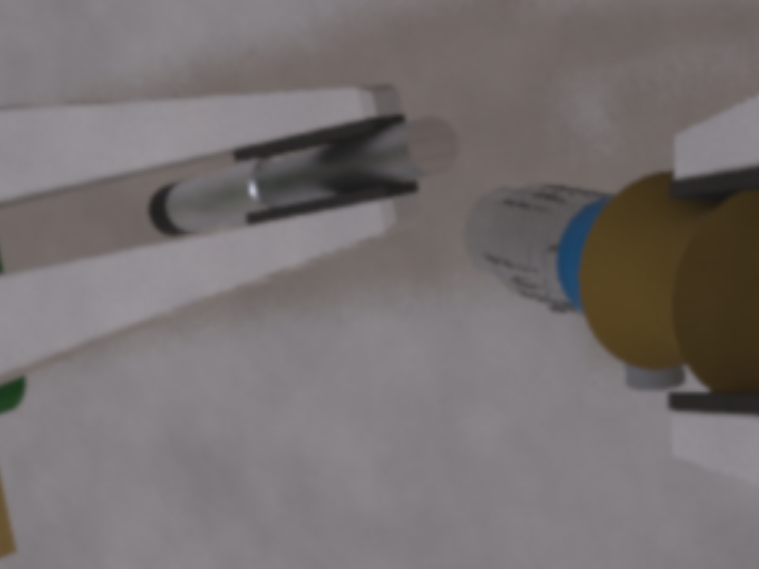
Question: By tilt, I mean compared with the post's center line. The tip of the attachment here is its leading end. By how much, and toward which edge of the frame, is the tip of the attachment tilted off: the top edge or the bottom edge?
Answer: 10° toward the top edge
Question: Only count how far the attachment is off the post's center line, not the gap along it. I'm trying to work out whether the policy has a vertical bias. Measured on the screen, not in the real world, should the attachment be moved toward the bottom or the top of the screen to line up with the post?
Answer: Top
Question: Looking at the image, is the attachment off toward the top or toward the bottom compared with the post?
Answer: It's off toward the bottom of the image.
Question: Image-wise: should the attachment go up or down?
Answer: Up
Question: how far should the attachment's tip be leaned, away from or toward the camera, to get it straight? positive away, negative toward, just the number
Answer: -7°
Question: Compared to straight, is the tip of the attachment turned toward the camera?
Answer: No
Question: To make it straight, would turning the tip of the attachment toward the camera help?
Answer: Yes
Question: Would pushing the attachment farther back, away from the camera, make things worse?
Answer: Yes
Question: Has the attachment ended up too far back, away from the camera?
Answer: Yes
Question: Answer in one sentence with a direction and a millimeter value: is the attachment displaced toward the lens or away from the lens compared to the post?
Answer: It is displaced 5 mm away from the lens.
